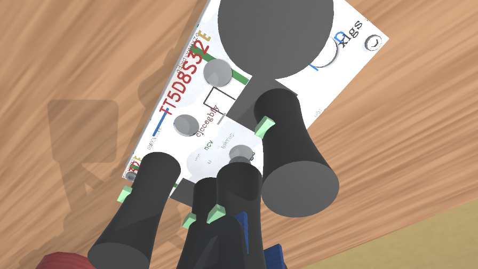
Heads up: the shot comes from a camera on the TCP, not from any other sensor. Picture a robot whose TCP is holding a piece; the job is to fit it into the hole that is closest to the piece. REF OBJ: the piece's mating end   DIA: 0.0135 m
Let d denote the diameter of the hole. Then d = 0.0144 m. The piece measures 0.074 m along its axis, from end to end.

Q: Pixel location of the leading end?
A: (239, 164)
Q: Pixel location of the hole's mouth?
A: (241, 155)
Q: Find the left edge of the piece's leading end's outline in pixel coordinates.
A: (229, 164)
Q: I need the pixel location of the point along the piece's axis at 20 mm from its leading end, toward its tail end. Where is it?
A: (239, 189)
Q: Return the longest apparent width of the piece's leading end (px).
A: 22
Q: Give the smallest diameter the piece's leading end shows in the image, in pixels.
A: 17
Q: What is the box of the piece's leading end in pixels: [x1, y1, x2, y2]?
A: [229, 156, 250, 173]
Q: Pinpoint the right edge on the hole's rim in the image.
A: (252, 155)
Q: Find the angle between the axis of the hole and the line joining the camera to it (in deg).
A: 36.3
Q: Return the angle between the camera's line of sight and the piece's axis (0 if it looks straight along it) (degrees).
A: 38.5
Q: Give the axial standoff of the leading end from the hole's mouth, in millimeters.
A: 6.1
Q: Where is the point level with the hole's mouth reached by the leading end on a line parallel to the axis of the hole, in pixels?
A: (239, 158)
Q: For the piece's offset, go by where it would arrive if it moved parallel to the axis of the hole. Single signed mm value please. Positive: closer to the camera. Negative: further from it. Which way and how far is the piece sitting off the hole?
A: -2.5
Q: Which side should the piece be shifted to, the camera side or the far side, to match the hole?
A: The camera side, 2.5 mm.
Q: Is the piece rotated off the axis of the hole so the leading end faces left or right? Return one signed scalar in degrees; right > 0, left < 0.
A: 0.6
